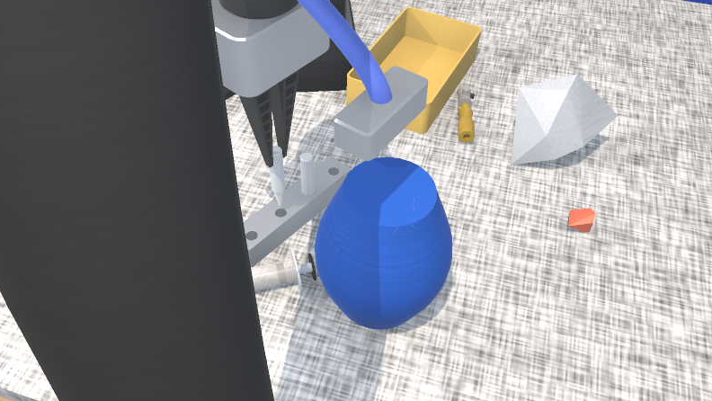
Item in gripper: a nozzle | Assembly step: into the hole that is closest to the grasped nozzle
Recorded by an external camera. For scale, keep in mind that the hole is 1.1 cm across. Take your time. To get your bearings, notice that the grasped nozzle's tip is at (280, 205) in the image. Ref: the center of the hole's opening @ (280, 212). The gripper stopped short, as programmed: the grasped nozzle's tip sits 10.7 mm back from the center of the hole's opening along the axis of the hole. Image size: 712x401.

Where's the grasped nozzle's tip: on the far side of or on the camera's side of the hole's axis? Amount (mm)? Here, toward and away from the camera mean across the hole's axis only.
0 mm

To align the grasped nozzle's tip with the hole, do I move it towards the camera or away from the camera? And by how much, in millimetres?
0 mm

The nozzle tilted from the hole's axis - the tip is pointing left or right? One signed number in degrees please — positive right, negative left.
0
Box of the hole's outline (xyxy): [275, 208, 286, 217]
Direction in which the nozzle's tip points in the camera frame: [-0.01, 0.64, 0.77]
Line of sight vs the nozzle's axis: 42 degrees
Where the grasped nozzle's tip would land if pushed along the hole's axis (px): (280, 212)
